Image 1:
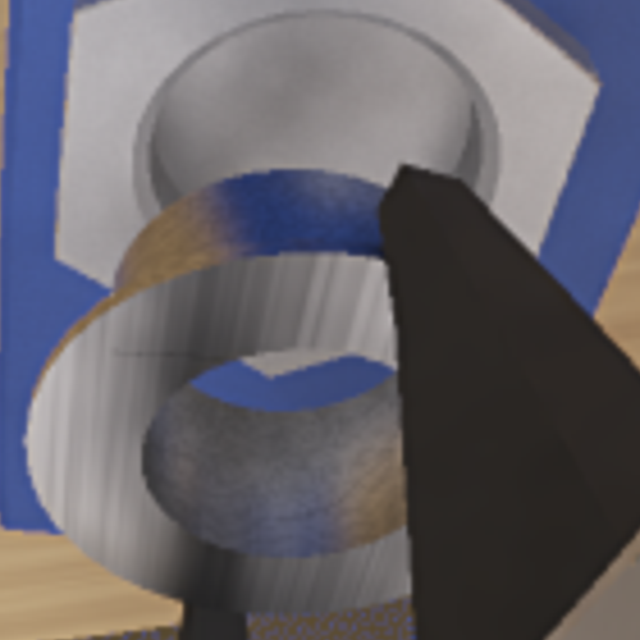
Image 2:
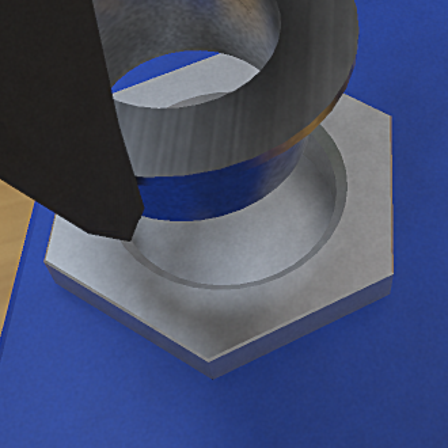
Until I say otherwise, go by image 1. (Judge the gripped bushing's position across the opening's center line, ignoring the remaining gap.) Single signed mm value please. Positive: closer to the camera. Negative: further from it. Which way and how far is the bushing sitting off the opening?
-2

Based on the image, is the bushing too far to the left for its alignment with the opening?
Yes

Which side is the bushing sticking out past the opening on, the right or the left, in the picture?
left
